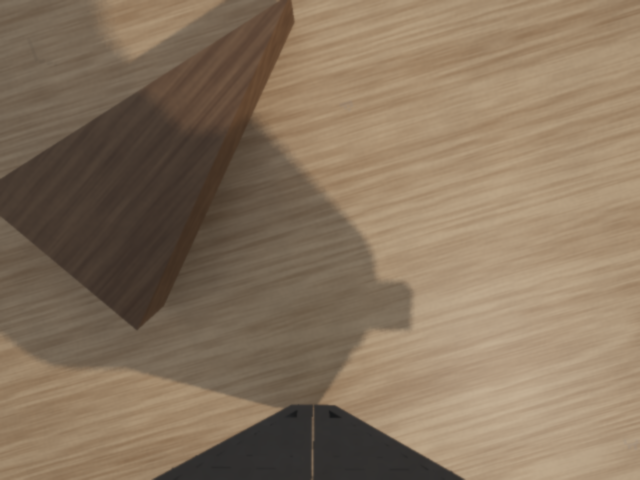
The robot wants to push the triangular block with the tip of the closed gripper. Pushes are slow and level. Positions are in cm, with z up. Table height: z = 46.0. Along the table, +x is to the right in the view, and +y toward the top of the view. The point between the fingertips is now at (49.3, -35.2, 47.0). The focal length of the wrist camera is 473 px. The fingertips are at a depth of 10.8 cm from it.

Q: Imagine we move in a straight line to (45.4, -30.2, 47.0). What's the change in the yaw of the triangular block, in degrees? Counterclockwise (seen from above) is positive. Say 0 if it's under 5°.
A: -37
